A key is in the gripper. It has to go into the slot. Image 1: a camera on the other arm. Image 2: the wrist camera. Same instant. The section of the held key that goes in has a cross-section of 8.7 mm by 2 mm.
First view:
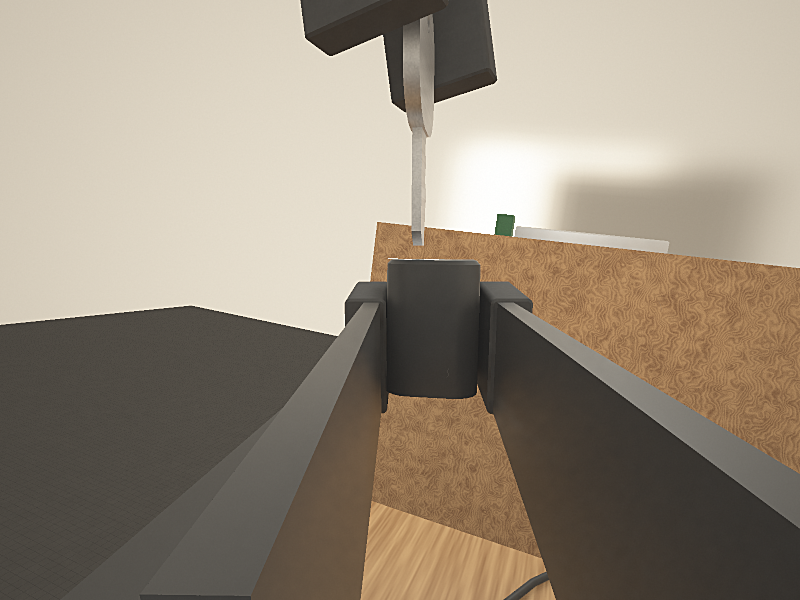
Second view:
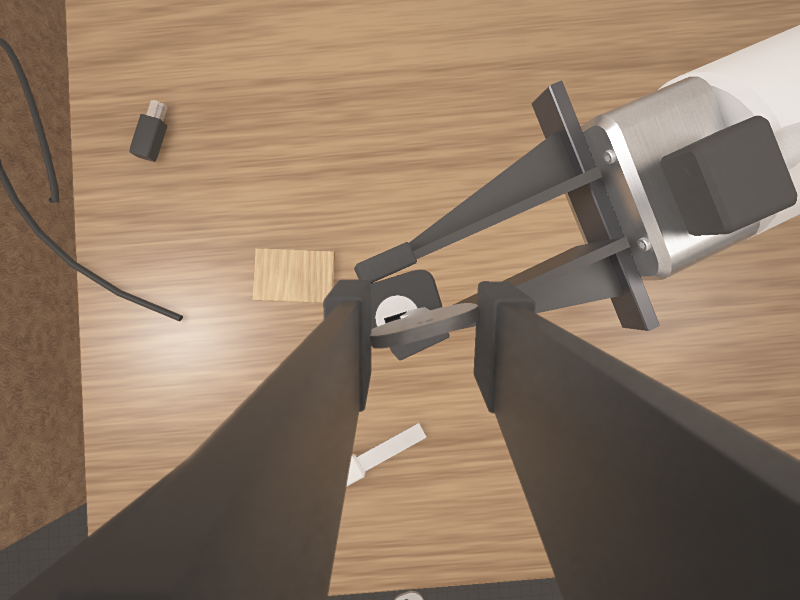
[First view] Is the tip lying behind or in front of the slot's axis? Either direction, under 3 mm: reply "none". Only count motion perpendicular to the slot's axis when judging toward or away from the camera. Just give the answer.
in front

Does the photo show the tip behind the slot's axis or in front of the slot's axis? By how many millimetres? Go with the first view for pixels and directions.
in front, 4.9 mm

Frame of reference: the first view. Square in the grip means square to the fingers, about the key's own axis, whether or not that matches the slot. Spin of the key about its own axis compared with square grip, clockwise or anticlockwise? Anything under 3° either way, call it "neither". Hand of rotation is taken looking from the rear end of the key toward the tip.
anticlockwise

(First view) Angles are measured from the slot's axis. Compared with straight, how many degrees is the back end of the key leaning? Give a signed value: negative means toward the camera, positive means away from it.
-2°

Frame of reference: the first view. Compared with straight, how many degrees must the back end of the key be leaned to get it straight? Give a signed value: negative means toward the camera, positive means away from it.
+2°

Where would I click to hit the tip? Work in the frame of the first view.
(418, 245)

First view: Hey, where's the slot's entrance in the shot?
(419, 259)

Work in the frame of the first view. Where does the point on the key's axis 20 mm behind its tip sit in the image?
(419, 149)

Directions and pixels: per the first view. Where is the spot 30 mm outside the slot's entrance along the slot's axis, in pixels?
(421, 122)

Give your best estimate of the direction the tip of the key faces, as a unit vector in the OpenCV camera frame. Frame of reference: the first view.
[-0.01, 0.99, 0.13]

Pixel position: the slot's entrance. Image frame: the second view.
(397, 317)

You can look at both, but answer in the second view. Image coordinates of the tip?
(411, 312)

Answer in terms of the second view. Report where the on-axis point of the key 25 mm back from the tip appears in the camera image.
(418, 319)

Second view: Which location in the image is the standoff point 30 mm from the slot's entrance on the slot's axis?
(399, 328)

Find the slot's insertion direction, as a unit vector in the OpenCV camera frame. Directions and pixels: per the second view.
[-0.02, -0.06, 1.00]

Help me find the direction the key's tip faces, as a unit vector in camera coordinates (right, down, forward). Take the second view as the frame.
[-0.05, -0.05, 1.00]

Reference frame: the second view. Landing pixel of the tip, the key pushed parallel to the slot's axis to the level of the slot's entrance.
(411, 312)

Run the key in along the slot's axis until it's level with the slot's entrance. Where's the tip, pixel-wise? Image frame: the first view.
(418, 259)
